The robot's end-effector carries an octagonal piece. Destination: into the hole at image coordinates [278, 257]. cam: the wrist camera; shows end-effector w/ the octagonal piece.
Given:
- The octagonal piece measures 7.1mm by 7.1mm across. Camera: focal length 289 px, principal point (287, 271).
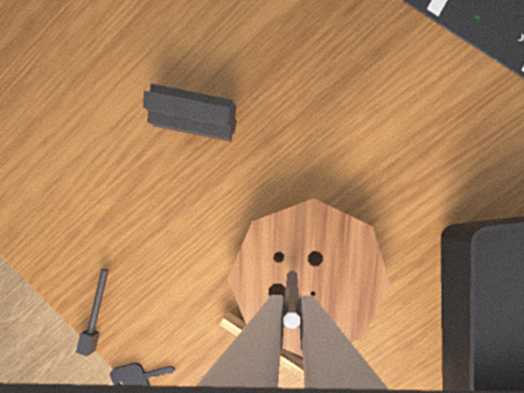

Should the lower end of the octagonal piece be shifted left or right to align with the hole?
Left

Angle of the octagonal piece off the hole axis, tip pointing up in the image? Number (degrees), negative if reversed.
5

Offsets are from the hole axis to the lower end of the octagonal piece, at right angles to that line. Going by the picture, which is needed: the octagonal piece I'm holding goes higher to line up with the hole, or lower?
higher

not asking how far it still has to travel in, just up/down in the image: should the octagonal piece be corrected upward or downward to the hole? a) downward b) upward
b
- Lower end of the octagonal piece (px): (292, 276)
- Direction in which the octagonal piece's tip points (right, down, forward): [0.02, -0.28, 0.96]

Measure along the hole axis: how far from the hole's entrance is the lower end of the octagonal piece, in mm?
Unclear from nearly end-on: roughly 2 to 22 mm. A side view would settle it.
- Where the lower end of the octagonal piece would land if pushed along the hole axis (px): (292, 274)
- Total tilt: 5°
